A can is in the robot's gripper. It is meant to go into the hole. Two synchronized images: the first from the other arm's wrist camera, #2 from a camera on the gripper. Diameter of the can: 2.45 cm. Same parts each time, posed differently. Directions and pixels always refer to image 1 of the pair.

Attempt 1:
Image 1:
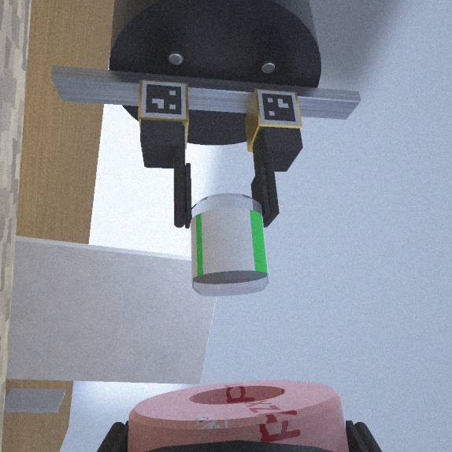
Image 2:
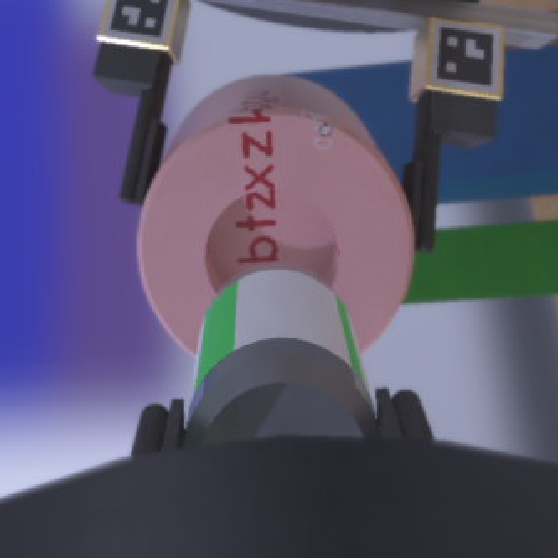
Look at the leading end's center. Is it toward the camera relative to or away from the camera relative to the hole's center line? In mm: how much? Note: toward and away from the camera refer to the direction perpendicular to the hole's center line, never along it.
0.0 mm
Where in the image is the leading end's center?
(231, 292)

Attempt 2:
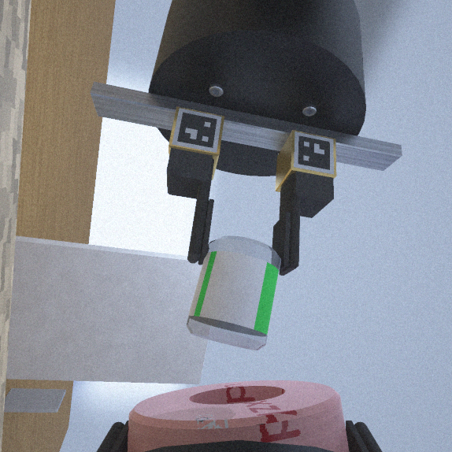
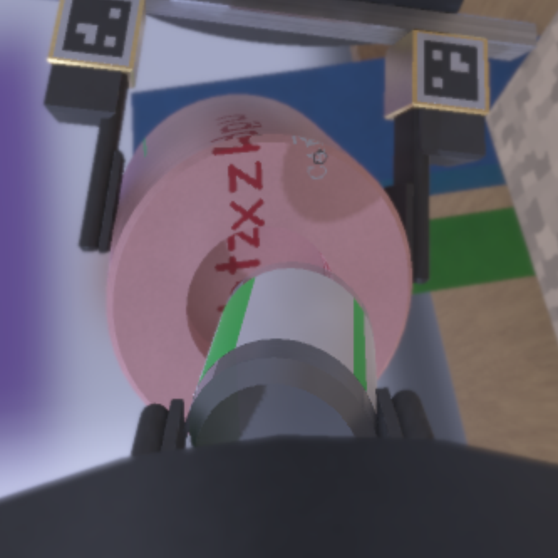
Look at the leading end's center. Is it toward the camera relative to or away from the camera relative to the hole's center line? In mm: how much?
Toward, 2.2 mm
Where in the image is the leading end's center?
(224, 342)

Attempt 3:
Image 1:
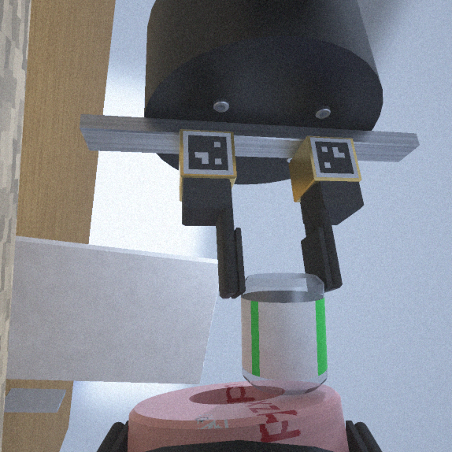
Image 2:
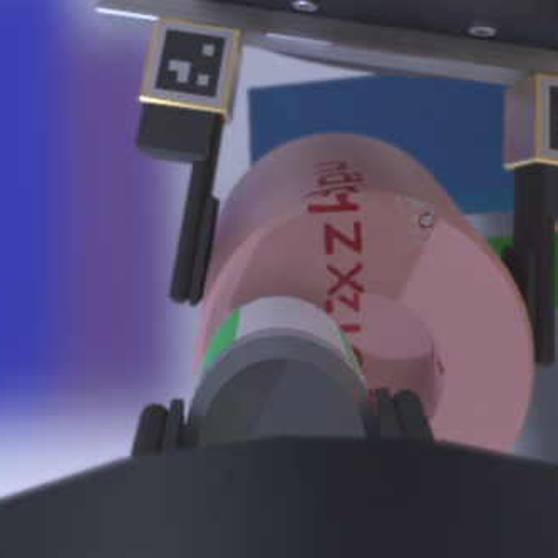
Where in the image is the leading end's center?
(284, 379)

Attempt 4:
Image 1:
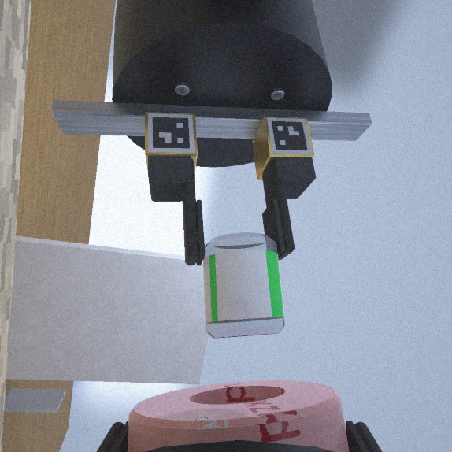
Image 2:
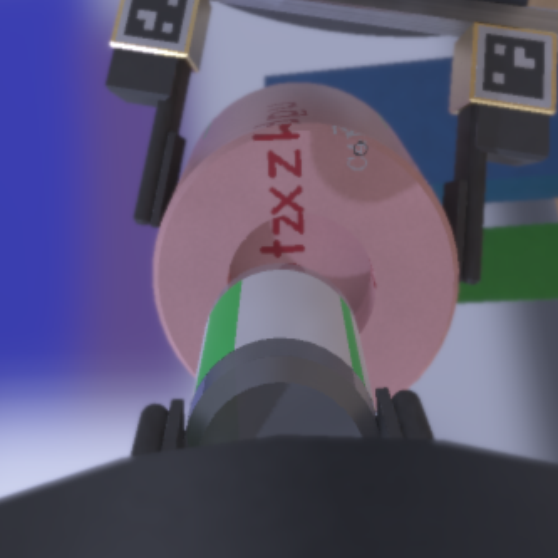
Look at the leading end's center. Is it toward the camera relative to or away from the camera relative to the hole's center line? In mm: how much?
Away, 0.5 mm
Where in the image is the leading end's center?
(246, 335)

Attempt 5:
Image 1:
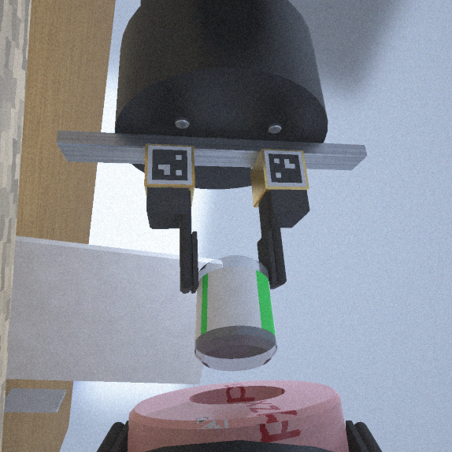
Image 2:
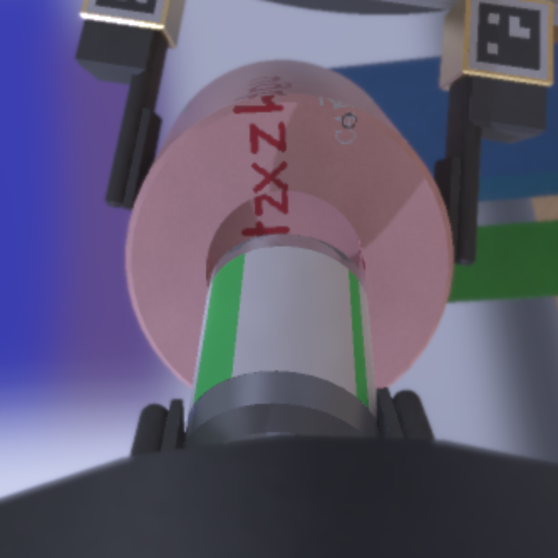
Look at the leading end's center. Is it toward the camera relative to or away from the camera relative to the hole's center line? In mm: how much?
Toward, 2.2 mm
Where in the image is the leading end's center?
(236, 359)
